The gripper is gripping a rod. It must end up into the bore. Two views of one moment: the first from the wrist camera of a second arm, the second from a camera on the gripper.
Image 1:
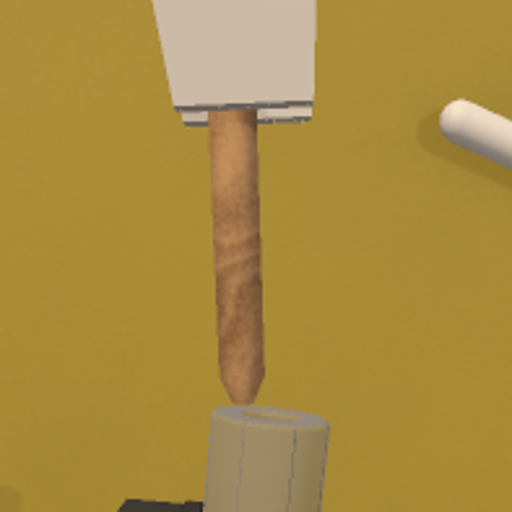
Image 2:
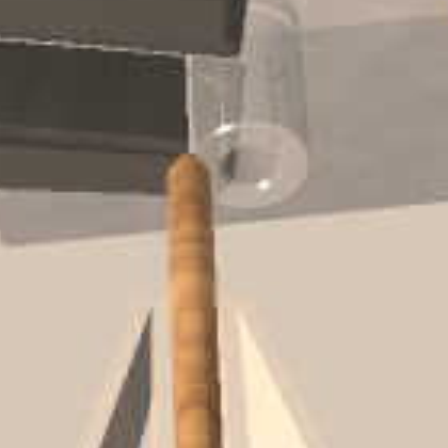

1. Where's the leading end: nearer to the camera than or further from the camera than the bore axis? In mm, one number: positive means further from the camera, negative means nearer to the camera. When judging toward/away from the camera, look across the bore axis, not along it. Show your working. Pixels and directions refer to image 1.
Image 1: leading end at (243, 403), bore at (271, 415)
Image 2: leading end at (188, 161), bore at (250, 168)
Let g be the gap along the axis, d the offset away from image 1's camera, and s the offset to the right in image 1
s ≈ -3.0 mm
In image 1 it looks 0.9 mm out along the axis: 0.99 g + 0.15 d = 0.9
In image 2 it looks -6.2 mm across the axis (right is positive): 1.0 d - 0.07 s = -6.2
Solving: g = 1.9 mm, d = -6.4 mm
=> -6.4
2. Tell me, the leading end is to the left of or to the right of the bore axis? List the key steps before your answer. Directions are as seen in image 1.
Leading end at (243, 403), bore at (271, 415)
Gap along the axis ≈ 2.0 mm
Pushed straight in, it lands at (241, 422)
Its miss has a component of 29.3 px to the left
Scale that way ≈ 9.84 px/mm
Offset = 29.3 / 9.84 = 3.0 mm
=> Left
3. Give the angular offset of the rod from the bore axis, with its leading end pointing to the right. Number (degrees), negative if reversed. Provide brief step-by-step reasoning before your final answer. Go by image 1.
Leading end at (243, 403)
20 mm back along its center line: (235, 189)
If it were straight, that would be at (261, 191)
The difference has a component of 26.5 px to the left
At about 10.9 px/mm, that's 26.5 / 10.9 = 2.4 mm
Its rear end leans asin(2.4 / 20) = 7° that way, so its leading end points to the right
=> 7
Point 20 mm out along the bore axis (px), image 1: (290, 221)
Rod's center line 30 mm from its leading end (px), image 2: (194, 366)
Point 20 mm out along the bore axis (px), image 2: (260, 315)
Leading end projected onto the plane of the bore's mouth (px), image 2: (188, 147)
